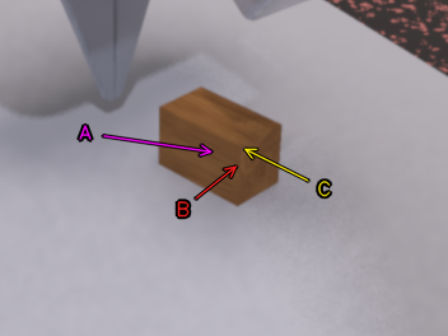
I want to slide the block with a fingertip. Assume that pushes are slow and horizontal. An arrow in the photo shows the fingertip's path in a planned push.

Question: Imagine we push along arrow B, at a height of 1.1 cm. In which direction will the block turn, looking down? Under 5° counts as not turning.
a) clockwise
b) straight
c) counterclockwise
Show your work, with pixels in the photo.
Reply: The push goes from (196, 198) to (235, 167).
In the photo, it goes mostly right.
The center of mass is at (218, 144).
The push's line passes below the center of mass.
Pushing right, below the center of mass, turns it counterclockwise.
Answer: c
